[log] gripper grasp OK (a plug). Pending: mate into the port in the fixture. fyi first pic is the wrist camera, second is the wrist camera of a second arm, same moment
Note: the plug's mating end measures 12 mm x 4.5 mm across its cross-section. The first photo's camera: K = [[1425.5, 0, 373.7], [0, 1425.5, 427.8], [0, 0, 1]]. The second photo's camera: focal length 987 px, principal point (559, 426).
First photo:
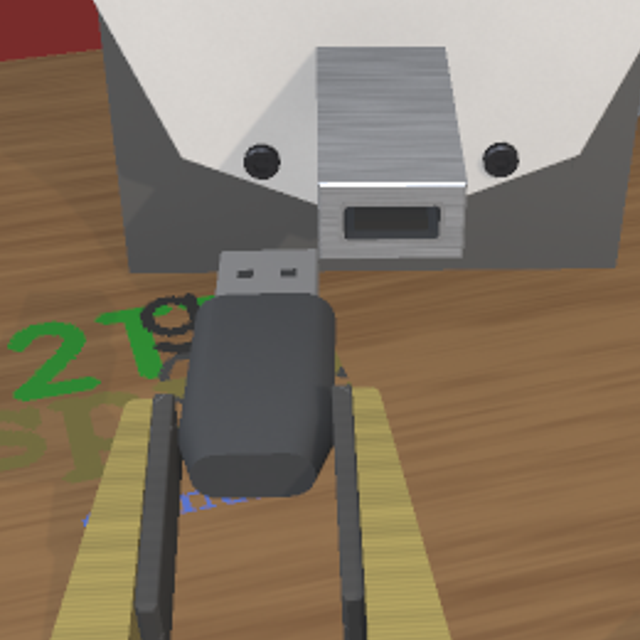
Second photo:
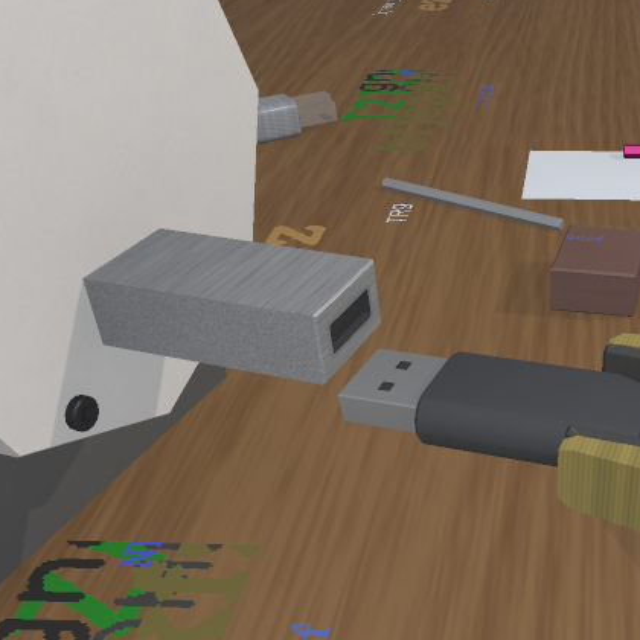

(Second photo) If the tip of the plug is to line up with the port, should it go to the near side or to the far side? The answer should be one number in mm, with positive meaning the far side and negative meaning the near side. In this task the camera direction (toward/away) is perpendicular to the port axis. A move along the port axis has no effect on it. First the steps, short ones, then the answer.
The second photo: tip at (360, 383), port at (350, 320)
The first photo: tip at (270, 264), port at (391, 222)
Let g be the gap along the axis, d the offset away from the second photo's camera, and s the offset downward in the second photo
s ≈ 8.8 mm
In the second photo it looks 2.5 mm out along the axis: 0.89 g + 0.45 d - 0.01 s = 2.5
In the first photo it looks -15.6 mm across the axis (right is positive): 0.77 d - 0.64 s = -15.6
Solving: g = 9.5 mm, d = -12.9 mm
So: 12.9
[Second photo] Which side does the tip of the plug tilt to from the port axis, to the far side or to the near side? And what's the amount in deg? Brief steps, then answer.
If it were straight, the plug would be seen about 64° from end-on
It's seen about 62° from end-on
Its tail end leans 64 - 62 = 2° to the near side, so its tip points to the far side
So: 2° to the far side
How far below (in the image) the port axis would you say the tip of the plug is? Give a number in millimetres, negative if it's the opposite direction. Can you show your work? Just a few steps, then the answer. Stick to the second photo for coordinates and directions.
Tip at (360, 383), port at (350, 320)
Gap along the axis ≈ 9.5 mm
Pushed straight in, it lands at (299, 372)
Its miss has a component of 59.9 px toward the bottom of the picture
Scale that way ≈ 6.81 px/mm
Offset = 59.9 / 6.81 = 8.8 mm
So: 8.8
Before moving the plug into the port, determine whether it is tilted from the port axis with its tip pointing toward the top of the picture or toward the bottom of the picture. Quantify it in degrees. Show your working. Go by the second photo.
Tip at (360, 383)
30 mm back along its center line: (566, 415)
If it were straight, that would be at (567, 420)
The difference has a component of 4.9 px toward the top of the picture
At about 7.66 px/mm, that's 4.9 / 7.66 = 0.6 mm
Its tail end leans asin(0.6 / 30) = 1° that way, so its tip points toward the bottom of the picture
So: 1° down
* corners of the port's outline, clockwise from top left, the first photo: (343, 206), (440, 205), (439, 238), (344, 239)
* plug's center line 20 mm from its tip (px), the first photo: (262, 357)
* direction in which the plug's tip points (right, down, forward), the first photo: [-0.01, -0.62, 0.79]
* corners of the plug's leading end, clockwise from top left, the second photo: (377, 347), (382, 373), (342, 421), (336, 394)
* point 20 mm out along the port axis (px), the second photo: (472, 340)
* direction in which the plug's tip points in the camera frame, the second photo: [-0.95, -0.15, 0.28]
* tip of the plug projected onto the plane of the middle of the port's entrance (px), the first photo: (271, 223)
